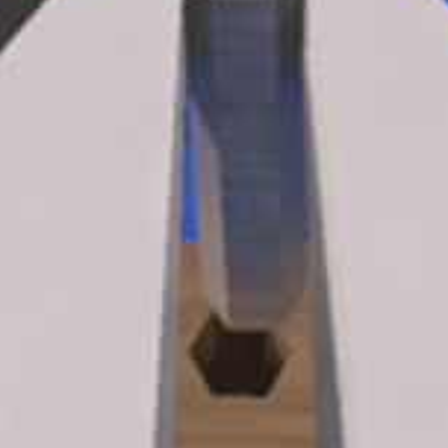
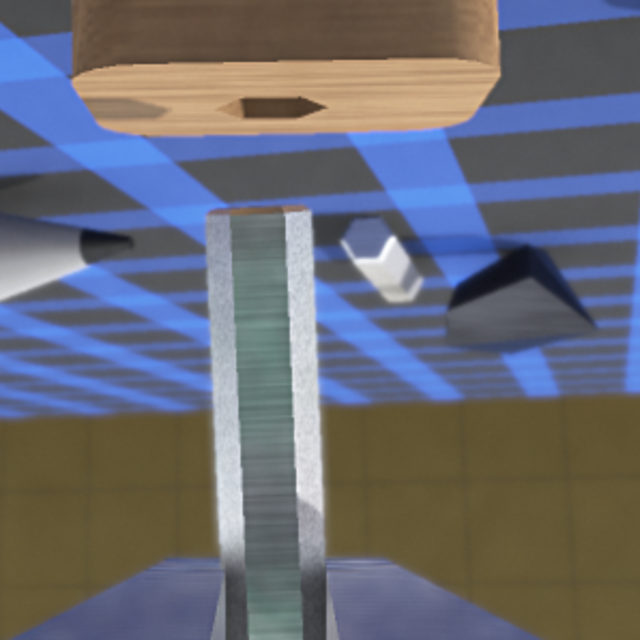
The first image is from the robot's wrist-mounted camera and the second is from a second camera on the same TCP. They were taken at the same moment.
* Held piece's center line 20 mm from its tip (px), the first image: [249, 146]
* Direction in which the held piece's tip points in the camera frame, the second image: [-0.04, -1.00, -0.05]
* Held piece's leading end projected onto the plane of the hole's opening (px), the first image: [254, 330]
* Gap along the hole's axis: 7.9 mm
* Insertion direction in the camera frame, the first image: [0.04, 0.64, 0.77]
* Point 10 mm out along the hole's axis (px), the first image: [239, 305]
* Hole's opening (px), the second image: [271, 108]
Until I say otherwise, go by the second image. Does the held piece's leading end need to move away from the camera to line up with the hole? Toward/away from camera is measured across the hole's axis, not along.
No
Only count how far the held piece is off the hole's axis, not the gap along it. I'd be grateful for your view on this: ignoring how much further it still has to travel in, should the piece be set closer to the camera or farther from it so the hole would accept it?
closer
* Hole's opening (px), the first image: [239, 352]
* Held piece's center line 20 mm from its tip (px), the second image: [267, 441]
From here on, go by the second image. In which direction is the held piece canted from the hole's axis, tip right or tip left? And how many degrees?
1 degree left
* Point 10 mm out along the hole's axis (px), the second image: [273, 227]
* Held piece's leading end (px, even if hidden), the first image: [254, 293]
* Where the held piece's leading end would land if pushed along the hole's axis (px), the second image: [255, 113]
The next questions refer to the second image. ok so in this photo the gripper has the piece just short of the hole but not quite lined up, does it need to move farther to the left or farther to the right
farther to the right
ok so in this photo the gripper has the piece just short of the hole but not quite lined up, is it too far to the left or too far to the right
too far to the left
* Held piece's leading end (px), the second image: [257, 206]
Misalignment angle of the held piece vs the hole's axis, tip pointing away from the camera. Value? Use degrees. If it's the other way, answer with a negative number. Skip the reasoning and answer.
-10
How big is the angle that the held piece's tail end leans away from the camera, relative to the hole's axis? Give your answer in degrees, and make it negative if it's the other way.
10
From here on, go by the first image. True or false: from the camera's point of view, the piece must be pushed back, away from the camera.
False
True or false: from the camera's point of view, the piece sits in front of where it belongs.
False
